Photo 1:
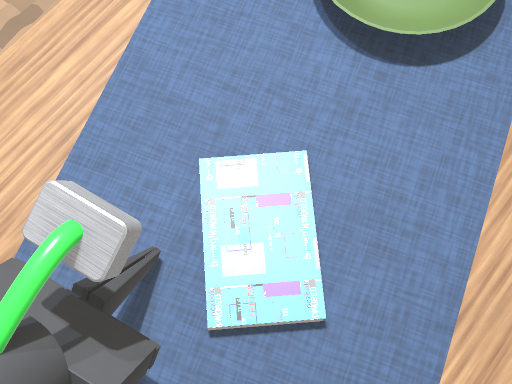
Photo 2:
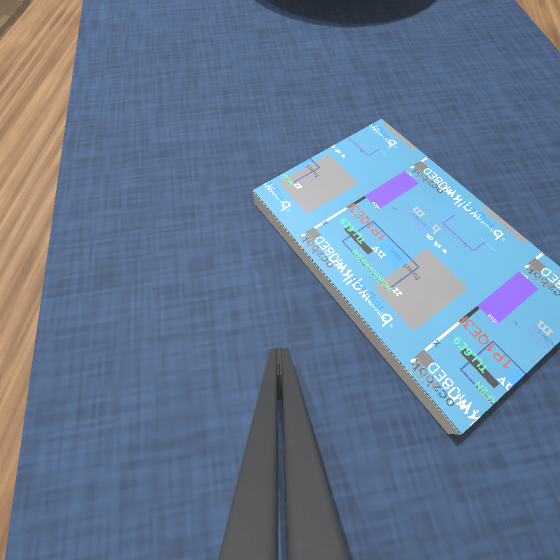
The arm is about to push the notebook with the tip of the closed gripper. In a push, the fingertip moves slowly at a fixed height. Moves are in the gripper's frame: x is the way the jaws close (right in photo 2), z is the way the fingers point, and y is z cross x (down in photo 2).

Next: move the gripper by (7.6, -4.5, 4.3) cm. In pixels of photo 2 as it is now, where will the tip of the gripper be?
(427, 230)

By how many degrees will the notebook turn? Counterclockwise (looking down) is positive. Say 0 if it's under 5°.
0
